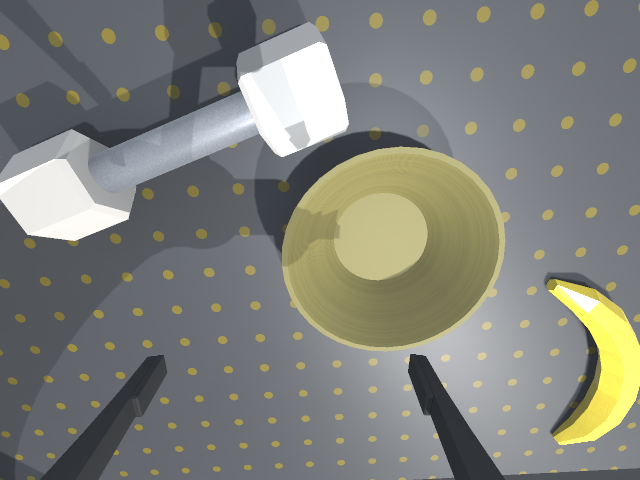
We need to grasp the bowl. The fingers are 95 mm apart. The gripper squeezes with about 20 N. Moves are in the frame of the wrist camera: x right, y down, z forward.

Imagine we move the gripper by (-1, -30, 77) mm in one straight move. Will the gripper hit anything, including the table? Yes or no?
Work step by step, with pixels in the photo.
Path of the gripper's tip: (288, 362) to (298, 269)
Height above the table: 122 mm to 39 mm
Nothing is in the way.
Answer: No

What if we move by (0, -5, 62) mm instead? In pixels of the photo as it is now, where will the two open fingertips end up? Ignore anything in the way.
(217, 314) and (379, 314)

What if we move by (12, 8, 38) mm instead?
(225, 351) and (411, 350)

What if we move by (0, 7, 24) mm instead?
(191, 358) and (394, 357)

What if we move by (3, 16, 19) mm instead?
(193, 382) and (404, 381)

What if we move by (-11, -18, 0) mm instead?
(136, 317) and (379, 317)

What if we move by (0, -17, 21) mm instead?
(188, 308) and (396, 308)

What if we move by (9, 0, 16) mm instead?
(204, 349) and (420, 349)
